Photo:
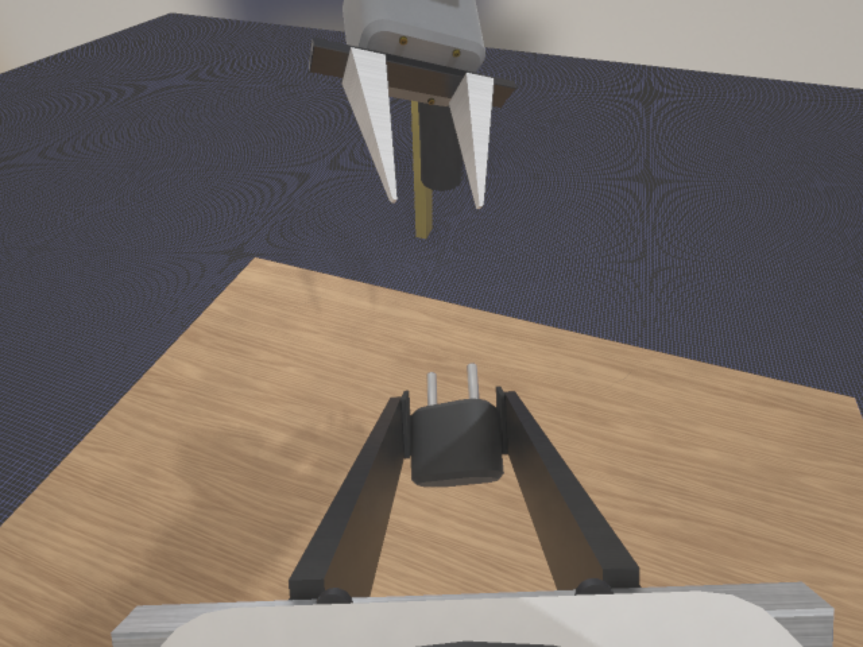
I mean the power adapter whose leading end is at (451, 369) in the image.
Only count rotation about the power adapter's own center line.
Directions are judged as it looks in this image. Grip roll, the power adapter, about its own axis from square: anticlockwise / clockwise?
anticlockwise

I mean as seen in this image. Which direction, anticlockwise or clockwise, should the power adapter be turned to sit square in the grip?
clockwise
